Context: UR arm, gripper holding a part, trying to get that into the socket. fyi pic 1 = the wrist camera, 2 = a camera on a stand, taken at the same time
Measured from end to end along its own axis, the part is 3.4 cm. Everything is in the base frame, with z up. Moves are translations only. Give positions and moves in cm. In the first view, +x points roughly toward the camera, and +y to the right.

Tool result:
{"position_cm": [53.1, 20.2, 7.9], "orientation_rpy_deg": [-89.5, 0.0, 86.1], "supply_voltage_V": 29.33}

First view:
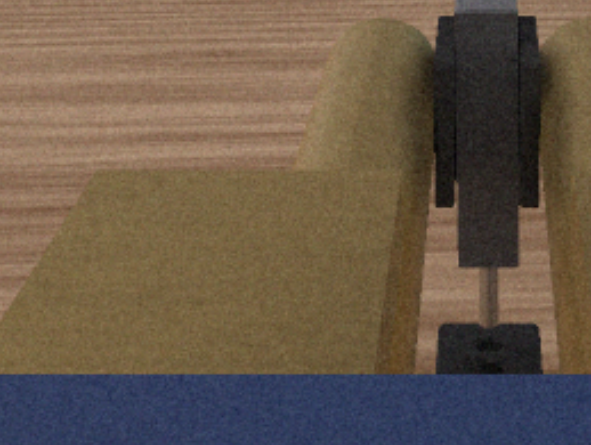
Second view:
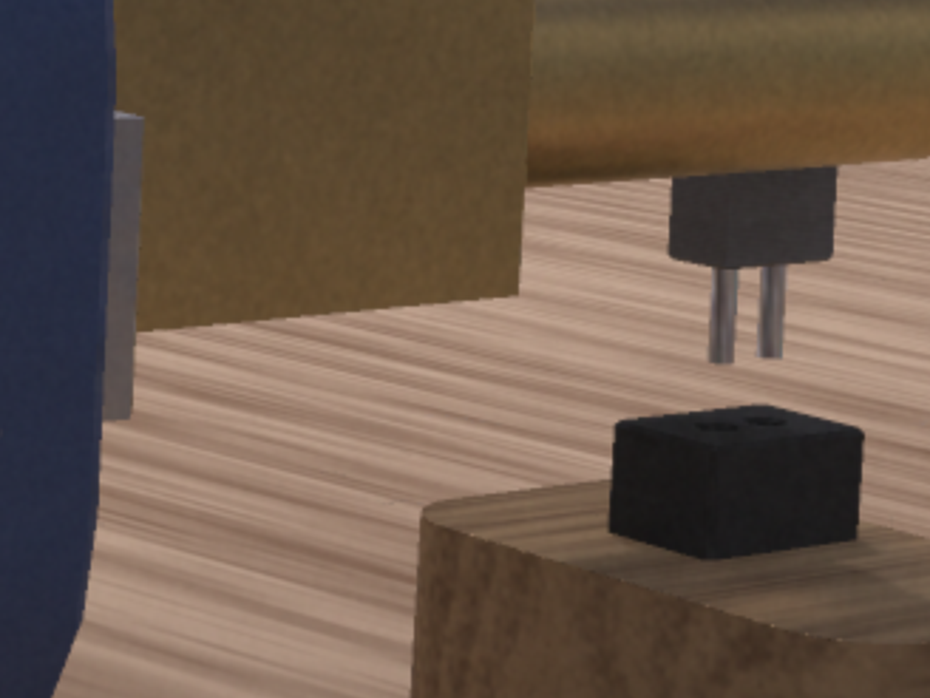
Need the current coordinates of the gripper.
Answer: [53.1, 20.2, 7.9]

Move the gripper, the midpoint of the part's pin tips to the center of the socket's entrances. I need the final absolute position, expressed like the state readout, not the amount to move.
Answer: [53.1, 20.2, 7.4]
